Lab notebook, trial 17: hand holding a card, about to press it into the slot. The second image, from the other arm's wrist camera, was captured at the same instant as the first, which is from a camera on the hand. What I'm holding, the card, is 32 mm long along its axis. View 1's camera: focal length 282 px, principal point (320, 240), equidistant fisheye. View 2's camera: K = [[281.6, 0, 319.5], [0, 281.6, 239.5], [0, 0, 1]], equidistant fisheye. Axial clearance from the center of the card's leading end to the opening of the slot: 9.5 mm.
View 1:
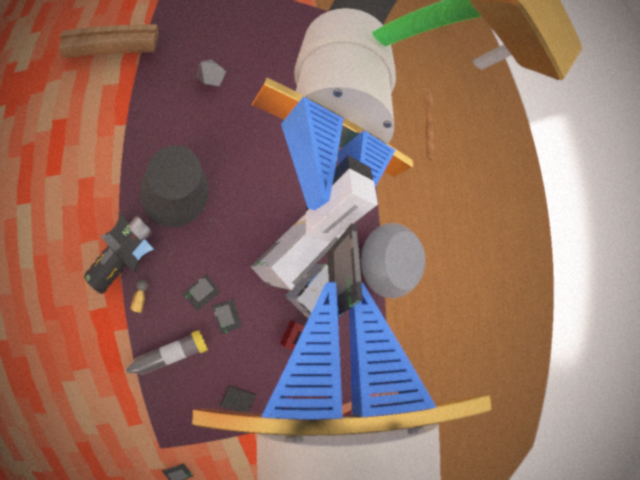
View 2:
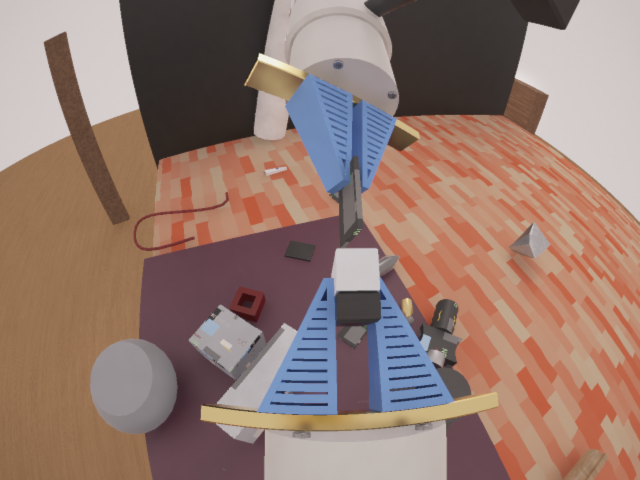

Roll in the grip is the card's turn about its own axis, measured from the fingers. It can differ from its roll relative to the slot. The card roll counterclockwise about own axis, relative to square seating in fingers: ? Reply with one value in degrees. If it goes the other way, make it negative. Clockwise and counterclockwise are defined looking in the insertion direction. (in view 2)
-20

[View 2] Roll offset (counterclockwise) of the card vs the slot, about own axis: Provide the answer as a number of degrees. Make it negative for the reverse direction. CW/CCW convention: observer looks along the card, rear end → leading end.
12
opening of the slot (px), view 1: (339, 220)
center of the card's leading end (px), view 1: (340, 238)
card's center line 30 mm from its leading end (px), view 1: (344, 305)
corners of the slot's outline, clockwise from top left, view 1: (322, 232), (354, 205), (359, 207), (326, 234)
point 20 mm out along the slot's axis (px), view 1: (341, 260)
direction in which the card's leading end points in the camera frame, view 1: [-0.01, -0.85, 0.53]
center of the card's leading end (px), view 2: (350, 239)
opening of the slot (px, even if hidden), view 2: (351, 262)
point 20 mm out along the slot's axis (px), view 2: (349, 215)
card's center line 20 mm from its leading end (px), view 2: (348, 194)
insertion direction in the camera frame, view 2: [0.00, 0.94, -0.33]
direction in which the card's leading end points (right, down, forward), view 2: [0.00, 0.94, -0.33]
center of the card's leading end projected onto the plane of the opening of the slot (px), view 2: (351, 262)
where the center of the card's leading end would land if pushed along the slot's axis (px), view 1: (339, 220)
